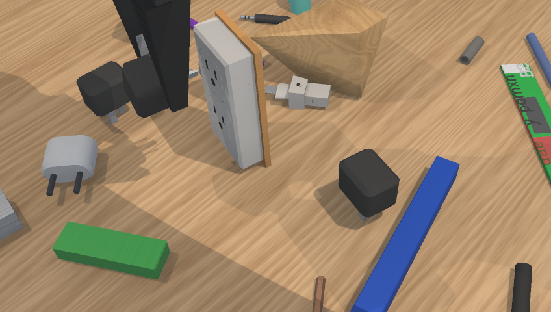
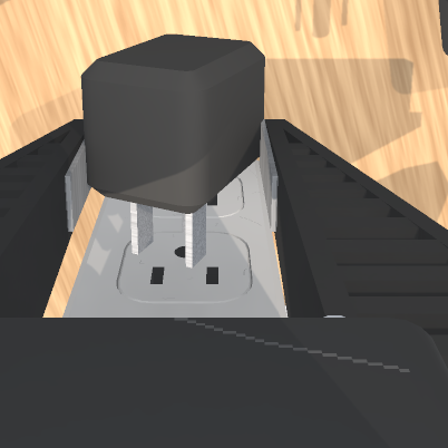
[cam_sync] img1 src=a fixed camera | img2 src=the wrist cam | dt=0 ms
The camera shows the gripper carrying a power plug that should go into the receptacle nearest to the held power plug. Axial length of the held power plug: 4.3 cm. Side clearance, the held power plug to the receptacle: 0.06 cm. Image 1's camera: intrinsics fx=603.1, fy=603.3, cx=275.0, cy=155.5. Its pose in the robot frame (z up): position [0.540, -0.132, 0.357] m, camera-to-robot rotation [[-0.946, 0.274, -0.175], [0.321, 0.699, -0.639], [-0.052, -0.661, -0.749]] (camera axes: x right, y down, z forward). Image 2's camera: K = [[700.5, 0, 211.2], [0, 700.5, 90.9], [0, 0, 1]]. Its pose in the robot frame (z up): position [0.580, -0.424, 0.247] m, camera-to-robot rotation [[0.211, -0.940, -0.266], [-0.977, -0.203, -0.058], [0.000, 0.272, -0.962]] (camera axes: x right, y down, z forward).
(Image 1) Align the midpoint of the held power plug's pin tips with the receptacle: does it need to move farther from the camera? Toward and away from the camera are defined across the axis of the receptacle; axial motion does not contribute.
yes
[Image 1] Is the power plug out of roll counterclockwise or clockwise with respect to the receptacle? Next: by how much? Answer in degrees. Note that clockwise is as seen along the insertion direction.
26° clockwise
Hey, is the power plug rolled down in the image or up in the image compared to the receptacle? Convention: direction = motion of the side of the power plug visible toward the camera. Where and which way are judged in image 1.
down
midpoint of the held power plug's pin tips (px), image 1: x=192, y=67
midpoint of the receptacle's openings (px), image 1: x=212, y=75
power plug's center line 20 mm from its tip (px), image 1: x=164, y=79
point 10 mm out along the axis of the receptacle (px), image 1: x=198, y=81
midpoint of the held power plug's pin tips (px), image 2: x=180, y=244
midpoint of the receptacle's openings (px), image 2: x=185, y=263
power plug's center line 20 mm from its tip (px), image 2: x=179, y=157
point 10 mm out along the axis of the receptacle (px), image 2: x=185, y=225
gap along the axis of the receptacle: 12.0 mm
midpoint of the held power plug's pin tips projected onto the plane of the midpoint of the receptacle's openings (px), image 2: x=181, y=293
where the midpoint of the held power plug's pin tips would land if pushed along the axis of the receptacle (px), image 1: x=209, y=60
